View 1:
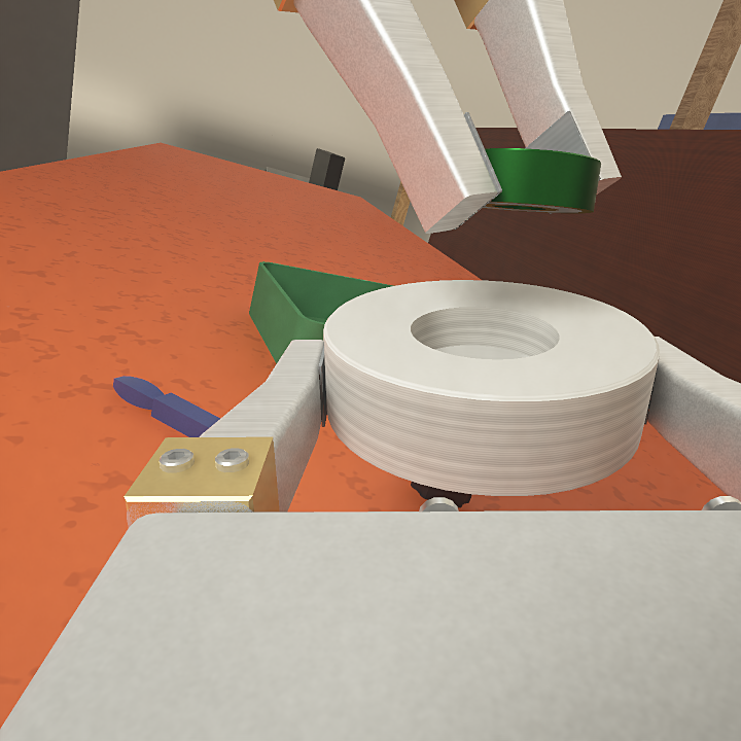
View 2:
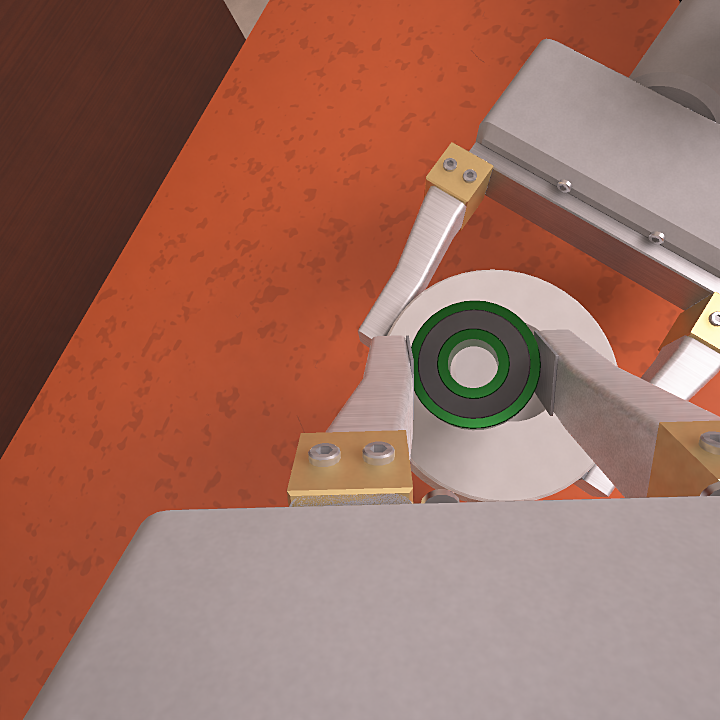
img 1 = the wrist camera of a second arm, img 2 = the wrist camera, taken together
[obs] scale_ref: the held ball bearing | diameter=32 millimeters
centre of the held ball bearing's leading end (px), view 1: (518, 207)
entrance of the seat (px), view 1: (483, 330)
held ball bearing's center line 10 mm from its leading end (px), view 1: (525, 160)
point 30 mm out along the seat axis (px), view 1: (495, 190)
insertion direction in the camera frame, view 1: [0.00, 0.91, 0.42]
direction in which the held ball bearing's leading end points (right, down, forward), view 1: [-0.08, 0.97, 0.24]
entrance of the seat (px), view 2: (508, 369)
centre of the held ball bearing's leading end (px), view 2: (473, 369)
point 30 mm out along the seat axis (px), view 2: (533, 339)
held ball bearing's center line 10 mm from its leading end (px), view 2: (472, 363)
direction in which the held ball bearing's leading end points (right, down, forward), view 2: [0.22, 0.16, 0.96]
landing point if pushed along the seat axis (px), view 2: (461, 389)
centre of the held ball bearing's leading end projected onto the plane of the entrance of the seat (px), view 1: (508, 310)
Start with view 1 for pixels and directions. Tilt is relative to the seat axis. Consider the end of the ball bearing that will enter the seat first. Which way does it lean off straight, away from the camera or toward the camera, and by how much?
Toward the camera, 12°
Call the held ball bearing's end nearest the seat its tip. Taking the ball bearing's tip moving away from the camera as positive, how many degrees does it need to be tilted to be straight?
12°
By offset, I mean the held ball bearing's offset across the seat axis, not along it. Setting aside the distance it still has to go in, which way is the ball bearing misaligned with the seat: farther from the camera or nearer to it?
Farther
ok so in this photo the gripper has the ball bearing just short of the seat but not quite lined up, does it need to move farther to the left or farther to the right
farther to the left
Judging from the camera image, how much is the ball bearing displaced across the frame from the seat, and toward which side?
5.3 mm toward the right
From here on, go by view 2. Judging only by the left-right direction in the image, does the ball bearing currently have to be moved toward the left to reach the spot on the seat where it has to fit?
No
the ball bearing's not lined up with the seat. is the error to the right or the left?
to the left
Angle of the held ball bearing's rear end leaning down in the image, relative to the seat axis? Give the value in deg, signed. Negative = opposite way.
6
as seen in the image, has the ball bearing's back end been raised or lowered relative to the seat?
it's been lowered.
